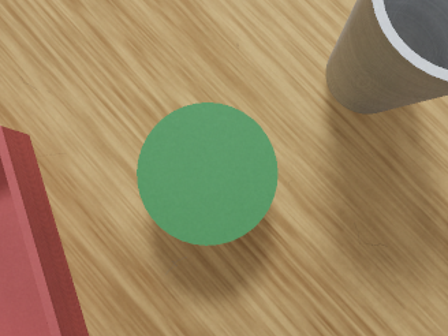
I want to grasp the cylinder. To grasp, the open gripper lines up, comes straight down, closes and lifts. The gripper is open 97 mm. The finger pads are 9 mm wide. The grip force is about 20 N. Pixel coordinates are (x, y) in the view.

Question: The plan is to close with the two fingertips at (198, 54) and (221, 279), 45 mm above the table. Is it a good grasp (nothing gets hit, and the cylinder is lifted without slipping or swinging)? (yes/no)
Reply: no
